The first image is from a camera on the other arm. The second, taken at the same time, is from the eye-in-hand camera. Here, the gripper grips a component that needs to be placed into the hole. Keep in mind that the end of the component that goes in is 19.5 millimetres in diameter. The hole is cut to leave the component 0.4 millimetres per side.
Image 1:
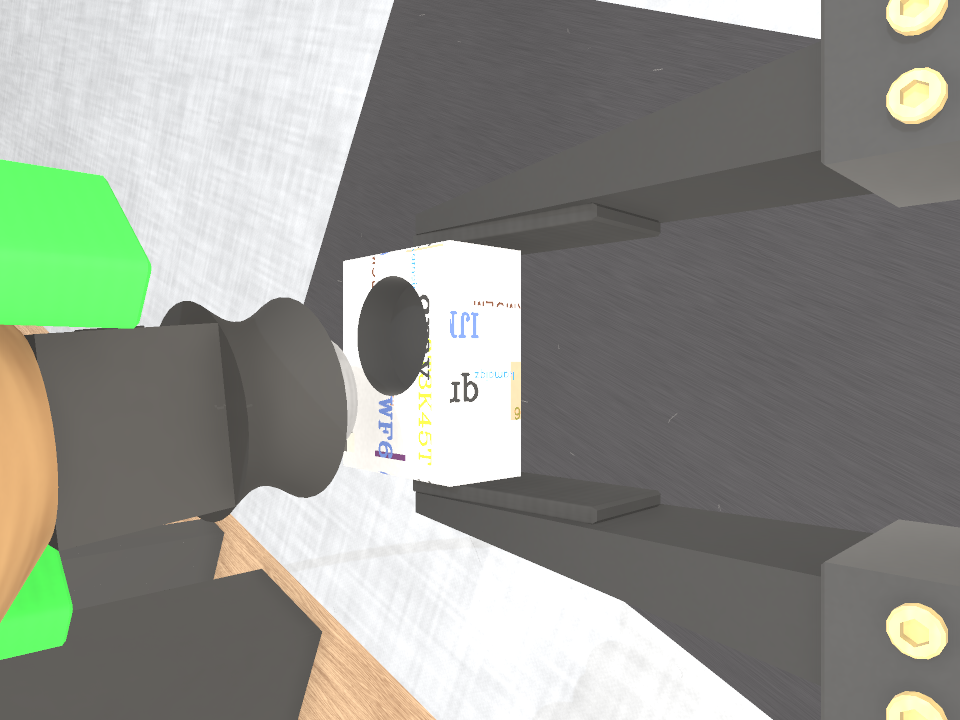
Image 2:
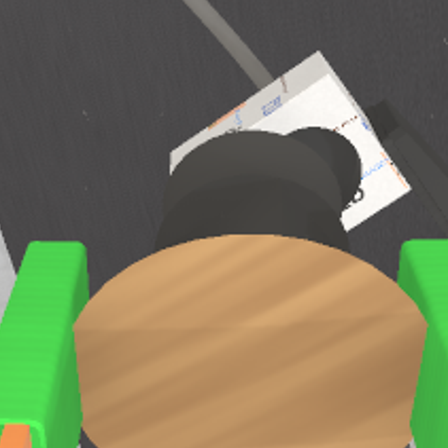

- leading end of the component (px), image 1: [325, 392]
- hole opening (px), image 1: [390, 336]
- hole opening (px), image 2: [311, 174]
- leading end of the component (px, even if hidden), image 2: [252, 191]
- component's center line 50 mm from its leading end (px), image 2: [250, 368]
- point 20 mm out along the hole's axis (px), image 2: [324, 220]
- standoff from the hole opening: 8.1 mm
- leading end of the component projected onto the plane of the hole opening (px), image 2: [250, 173]
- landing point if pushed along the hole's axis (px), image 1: [365, 391]

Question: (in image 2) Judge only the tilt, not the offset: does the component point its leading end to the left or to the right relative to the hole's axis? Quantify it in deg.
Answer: right, 4°

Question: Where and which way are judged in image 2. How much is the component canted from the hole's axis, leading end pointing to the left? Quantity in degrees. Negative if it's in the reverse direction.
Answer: -4

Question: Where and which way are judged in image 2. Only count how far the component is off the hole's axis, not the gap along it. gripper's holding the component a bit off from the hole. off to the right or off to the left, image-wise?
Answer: to the left

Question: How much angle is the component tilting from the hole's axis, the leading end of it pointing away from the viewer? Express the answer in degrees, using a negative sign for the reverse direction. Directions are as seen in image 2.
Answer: -5

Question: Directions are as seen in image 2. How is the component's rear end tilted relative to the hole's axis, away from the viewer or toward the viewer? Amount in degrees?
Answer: away, 5°

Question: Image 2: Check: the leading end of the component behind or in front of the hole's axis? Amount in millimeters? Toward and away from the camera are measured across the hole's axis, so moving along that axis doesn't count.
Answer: in front, 2.8 mm

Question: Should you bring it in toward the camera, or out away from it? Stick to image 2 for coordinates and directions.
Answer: Out away from it

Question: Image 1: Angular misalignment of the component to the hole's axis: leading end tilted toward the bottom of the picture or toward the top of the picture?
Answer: up

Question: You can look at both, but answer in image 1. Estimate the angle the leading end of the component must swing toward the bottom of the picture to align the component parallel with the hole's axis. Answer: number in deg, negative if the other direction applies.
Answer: 6
